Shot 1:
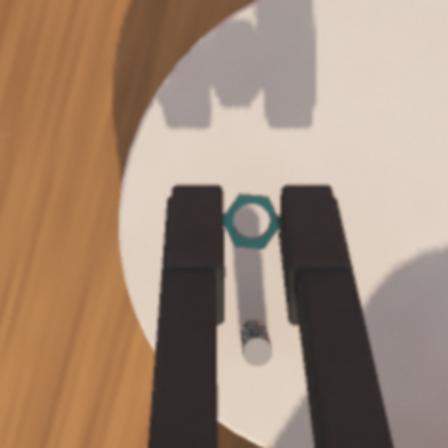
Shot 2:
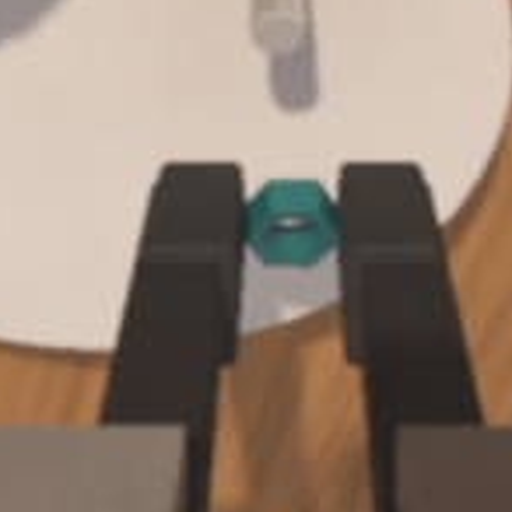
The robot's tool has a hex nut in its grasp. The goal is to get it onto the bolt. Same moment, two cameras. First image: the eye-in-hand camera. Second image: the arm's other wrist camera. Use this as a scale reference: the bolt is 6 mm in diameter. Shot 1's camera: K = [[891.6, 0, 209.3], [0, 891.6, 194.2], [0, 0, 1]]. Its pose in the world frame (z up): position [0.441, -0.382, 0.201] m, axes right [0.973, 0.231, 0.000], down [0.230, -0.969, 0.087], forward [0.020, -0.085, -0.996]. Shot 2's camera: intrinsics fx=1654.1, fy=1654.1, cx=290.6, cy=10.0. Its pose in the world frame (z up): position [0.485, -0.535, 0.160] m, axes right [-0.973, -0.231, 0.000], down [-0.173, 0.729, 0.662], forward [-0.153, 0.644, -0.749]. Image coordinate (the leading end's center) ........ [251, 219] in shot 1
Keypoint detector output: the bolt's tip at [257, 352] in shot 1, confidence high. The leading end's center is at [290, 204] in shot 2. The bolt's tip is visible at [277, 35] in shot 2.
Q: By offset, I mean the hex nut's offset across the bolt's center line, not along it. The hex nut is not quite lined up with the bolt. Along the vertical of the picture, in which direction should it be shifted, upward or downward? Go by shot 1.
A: Downward
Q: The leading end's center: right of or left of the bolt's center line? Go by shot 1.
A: Left
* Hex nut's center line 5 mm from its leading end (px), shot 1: [251, 222]
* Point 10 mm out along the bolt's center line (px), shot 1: [260, 366]
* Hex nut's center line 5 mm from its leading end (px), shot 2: [292, 239]
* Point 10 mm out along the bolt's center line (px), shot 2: [277, 103]
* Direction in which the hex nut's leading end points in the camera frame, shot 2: [-0.05, -0.68, 0.73]
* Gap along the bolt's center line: 0.4 mm
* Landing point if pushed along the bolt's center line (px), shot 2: [290, 202]
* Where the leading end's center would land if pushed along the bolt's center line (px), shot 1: [251, 219]
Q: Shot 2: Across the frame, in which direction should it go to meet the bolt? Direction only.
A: left
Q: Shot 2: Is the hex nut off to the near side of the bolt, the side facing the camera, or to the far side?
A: far
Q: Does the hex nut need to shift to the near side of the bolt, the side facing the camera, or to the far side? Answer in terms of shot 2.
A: near
